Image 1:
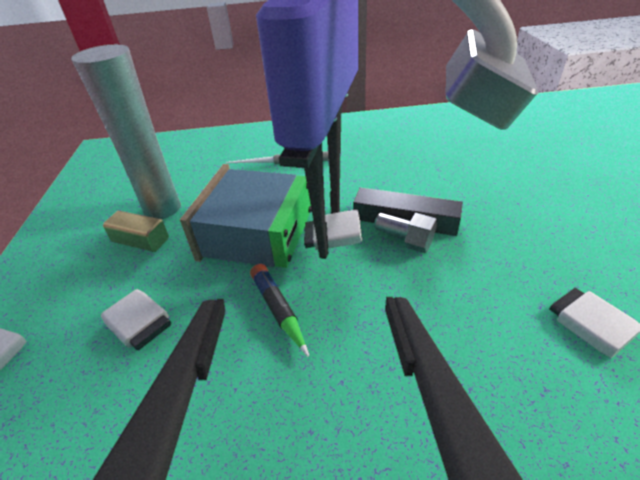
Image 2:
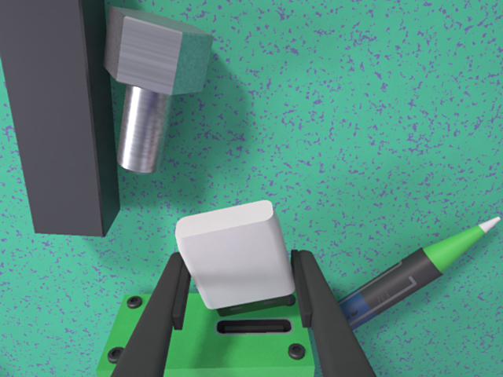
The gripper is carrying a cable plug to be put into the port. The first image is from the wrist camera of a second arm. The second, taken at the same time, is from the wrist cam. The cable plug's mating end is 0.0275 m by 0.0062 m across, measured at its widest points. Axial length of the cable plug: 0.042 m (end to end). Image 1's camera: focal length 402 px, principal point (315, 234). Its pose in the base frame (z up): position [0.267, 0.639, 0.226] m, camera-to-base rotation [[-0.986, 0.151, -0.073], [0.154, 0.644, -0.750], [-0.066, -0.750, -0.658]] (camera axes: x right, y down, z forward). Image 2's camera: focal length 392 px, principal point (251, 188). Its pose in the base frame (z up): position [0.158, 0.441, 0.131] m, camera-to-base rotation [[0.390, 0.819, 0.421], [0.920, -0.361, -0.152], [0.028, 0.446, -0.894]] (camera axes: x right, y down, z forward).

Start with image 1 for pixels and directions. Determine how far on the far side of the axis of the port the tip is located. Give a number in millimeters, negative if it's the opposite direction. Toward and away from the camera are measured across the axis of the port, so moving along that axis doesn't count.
-0.2

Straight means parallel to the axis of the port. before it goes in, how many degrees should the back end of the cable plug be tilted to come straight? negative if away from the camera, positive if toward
+4°
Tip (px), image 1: (305, 235)
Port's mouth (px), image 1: (292, 233)
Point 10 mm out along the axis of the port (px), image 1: (304, 234)
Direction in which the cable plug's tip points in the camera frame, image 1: [-0.97, 0.16, 0.16]
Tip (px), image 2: (254, 304)
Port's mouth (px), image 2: (254, 326)
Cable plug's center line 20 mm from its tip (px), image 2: (241, 267)
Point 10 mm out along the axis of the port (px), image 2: (254, 306)
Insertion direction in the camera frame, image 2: [0.00, 0.89, 0.45]
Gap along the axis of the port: 10.8 mm
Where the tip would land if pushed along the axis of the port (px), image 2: (254, 326)
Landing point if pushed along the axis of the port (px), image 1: (291, 233)
